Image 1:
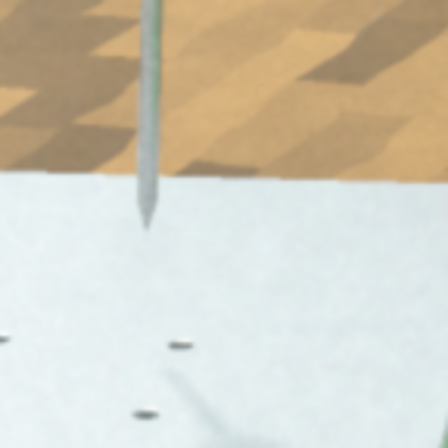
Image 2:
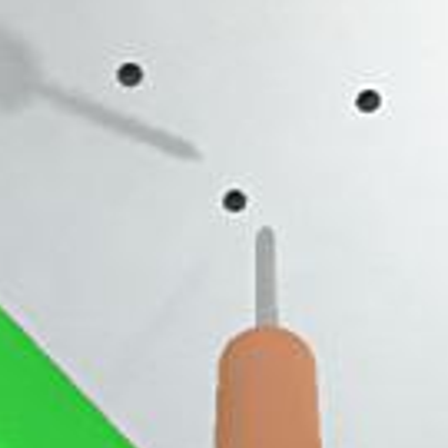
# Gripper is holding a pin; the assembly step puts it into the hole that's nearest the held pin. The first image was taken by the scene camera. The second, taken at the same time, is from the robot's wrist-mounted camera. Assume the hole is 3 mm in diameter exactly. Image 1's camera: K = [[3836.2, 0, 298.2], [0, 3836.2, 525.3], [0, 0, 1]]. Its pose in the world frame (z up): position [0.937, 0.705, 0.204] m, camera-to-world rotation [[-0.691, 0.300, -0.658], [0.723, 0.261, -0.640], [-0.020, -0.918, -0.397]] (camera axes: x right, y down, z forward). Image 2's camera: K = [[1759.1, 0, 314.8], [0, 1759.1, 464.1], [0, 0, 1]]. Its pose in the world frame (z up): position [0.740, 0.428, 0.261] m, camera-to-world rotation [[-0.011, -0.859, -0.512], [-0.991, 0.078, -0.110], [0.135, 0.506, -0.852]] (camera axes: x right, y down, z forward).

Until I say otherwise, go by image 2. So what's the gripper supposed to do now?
Tilt the pin's back end 6 deg right and 3 deg to the far side, pivoting on its leading end. Shift the pin 3.0 mm left and 1.7 mm to the far side. Then push it straight in.
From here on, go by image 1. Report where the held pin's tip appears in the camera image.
x=146, y=230
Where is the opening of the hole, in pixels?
x=180, y=344
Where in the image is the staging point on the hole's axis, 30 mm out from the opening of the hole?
x=172, y=90
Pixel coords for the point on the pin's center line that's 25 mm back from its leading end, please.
x=151, y=21
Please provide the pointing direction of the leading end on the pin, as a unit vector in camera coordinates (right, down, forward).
[-0.04, 0.88, 0.48]
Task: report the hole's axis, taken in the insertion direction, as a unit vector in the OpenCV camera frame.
[0.02, 0.92, 0.40]
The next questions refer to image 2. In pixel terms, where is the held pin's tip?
x=266, y=225
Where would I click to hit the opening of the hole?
x=234, y=201
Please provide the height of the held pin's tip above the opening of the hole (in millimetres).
13.7 mm
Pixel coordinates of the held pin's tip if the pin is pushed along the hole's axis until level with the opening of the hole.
x=254, y=183
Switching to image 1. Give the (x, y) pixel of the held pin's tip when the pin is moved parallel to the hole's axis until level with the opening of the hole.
x=150, y=345
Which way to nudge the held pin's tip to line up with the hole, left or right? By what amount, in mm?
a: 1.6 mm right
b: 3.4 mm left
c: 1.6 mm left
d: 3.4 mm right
d
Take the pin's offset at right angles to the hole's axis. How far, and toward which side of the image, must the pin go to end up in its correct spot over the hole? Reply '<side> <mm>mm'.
right 3.4mm
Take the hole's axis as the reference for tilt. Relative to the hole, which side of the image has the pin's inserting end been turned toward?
Left
